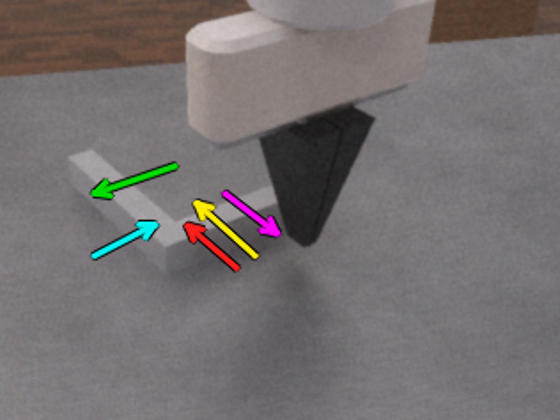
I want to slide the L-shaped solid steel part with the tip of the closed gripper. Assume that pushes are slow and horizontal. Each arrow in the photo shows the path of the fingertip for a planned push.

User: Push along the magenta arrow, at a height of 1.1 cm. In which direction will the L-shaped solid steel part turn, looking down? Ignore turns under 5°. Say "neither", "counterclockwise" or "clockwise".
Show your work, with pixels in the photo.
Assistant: The push goes from (225, 193) to (277, 233).
In the photo, it goes mostly right.
The center of mass is at (166, 213).
The push's line passes above the center of mass.
Pushing right, above the center of mass, turns it clockwise.
Answer: clockwise
